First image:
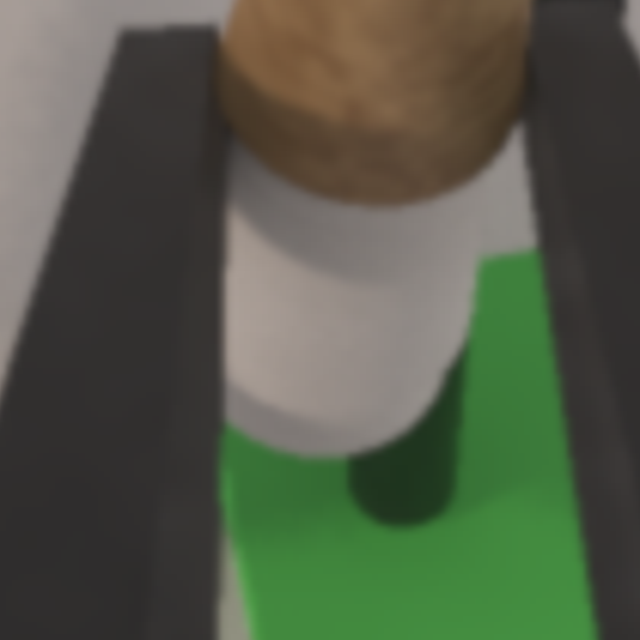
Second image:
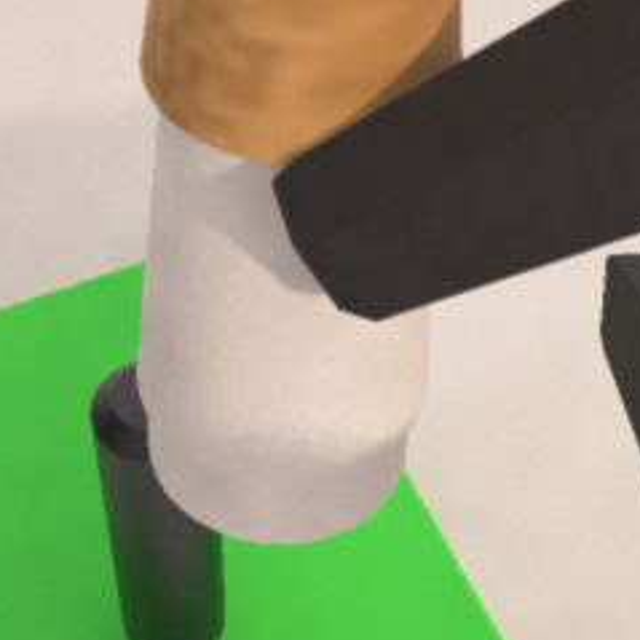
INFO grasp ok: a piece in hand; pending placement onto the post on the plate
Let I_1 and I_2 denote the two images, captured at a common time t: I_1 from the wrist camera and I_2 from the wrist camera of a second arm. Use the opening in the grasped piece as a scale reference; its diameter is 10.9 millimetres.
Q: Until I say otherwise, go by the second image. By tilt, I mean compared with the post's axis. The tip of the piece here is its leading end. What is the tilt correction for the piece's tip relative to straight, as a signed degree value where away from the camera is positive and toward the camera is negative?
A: +6°

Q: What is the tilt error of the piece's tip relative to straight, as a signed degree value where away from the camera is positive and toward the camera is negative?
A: -6°

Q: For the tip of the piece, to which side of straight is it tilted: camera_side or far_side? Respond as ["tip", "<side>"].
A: ["tip", "camera_side"]

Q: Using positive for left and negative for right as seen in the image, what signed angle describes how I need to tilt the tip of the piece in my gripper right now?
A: -2°

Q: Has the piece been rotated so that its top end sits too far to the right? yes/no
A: yes

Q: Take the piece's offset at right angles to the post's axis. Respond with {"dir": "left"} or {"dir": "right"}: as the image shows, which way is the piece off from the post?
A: {"dir": "right"}

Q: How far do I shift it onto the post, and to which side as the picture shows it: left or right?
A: 9.7 mm to the left

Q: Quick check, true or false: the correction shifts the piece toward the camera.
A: False
